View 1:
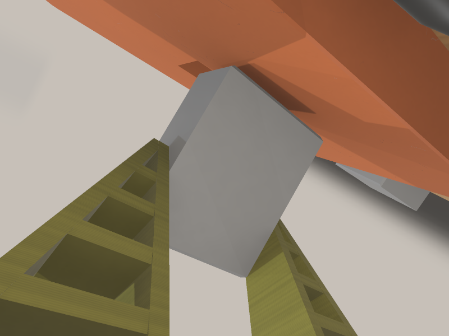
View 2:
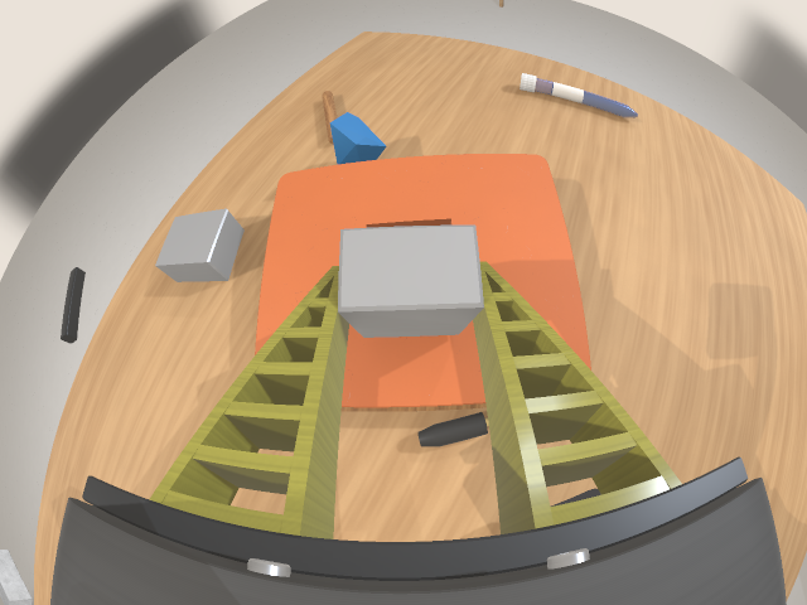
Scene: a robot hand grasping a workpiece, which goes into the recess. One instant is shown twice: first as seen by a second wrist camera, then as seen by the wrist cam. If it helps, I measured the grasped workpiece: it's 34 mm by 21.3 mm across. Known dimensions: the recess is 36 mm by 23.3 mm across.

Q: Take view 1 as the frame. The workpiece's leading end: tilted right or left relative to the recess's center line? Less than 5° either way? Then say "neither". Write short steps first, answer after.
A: Leading end at [261, 104]
30 mm back along its center line: [208, 196]
If it were straight, that would be at [212, 197]
The difference has a component of 4.9 px left
At about 3.54 px/mm, that's 4.9 / 3.54 = 1.4 mm
Its back end leans asin(1.4 / 30) = 3° that way, so its leading end points right
So: neither
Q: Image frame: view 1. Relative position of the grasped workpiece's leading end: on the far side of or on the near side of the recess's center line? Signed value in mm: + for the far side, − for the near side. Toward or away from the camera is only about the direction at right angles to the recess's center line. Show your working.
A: View 1: leading end at [261, 104], recess at [228, 91]
View 2: leading end at [410, 307], recess at [409, 245]
Let g be the gap along the axis, d the offset away from view 1's camera, and s the offset to the right in view 1
s ≈ 11.1 mm
In view 1 it looks -1.2 mm out along the axis: 0.98 g + 0.19 d - 0.01 s = -1.2
In view 2 it looks -22.2 mm out along the axis: 0.46 g + 0.85 d - 0.25 s = -22.2
Solving: g = 3.7 mm, d = -24.9 mm
So: -24.9
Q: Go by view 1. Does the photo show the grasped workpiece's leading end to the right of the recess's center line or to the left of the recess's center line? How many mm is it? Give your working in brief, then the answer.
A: Leading end at [261, 104], recess at [228, 91]
Gap along the axis ≈ 3.8 mm
Pushed straight in, it lands at [268, 92]
Its miss has a component of 34.6 px right
Scale that way ≈ 3.11 px/mm
Offset = 34.6 / 3.11 = 11.1 mm
So: right, 11.1 mm
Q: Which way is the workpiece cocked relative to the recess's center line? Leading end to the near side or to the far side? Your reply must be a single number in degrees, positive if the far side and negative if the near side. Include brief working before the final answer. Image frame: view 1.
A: Leading end at [261, 104]
30 mm back along its center line: [208, 196]
If it were straight, that would be at [212, 197]
The difference has a component of 1.2 px to the near side
At about 0.53 px/mm, that's 1.2 / 0.53 = 2.3 mm
Its back end leans asin(2.3 / 30) = 4° that way, so its leading end points to the far side
So: 4
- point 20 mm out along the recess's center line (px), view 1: [203, 139]
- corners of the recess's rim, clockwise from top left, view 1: [177, 65], [197, 60], [282, 117], [251, 112]
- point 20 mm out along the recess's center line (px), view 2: [404, 220]
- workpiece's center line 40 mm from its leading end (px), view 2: [409, 271]
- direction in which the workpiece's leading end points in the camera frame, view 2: [0.02, 0.24, 0.97]
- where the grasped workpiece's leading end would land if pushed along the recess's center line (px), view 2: [411, 310]
